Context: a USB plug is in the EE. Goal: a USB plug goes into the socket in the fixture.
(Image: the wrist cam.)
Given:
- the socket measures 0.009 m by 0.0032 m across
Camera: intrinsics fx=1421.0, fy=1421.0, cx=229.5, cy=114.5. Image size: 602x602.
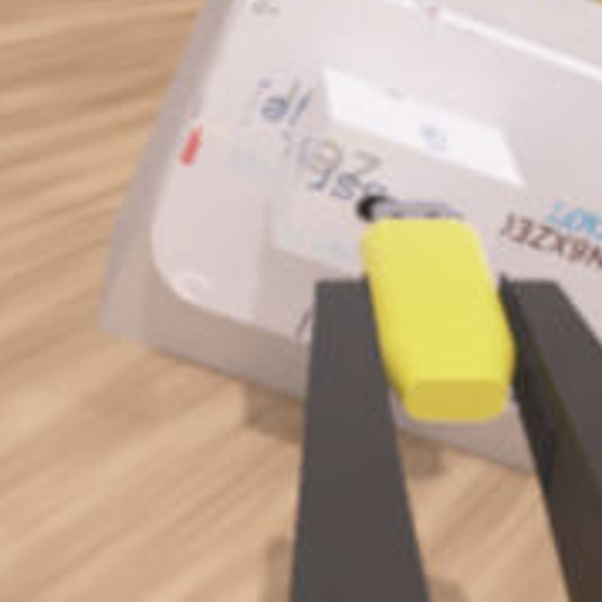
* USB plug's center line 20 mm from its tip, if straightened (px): (435, 313)
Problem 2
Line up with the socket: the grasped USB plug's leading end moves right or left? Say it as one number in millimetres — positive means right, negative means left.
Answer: -1.5
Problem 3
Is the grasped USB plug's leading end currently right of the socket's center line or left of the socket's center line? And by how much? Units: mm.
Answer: 1.5 mm right
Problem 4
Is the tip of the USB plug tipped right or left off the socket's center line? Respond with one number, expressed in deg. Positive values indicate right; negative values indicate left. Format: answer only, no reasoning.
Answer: 0.0
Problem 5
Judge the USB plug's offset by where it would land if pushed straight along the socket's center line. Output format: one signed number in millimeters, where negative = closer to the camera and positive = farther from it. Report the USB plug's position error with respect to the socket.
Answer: -0.9
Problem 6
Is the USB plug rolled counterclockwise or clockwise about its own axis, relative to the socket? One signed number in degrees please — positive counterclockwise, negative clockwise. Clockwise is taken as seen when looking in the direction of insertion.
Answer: 21.4
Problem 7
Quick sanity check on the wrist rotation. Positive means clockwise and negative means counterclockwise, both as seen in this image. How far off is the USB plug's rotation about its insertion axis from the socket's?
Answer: -21.4°
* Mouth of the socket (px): (396, 216)
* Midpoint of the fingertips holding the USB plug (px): (431, 302)
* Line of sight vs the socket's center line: 29.6 deg
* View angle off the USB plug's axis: 29.5 deg
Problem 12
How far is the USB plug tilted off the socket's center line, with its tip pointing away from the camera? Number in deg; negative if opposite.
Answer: 0.0
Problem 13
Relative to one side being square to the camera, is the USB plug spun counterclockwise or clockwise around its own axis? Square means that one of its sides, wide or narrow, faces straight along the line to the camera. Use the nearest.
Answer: Clockwise
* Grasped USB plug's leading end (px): (410, 210)
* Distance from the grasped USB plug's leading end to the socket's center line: 1.8 mm
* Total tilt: 0.0 deg
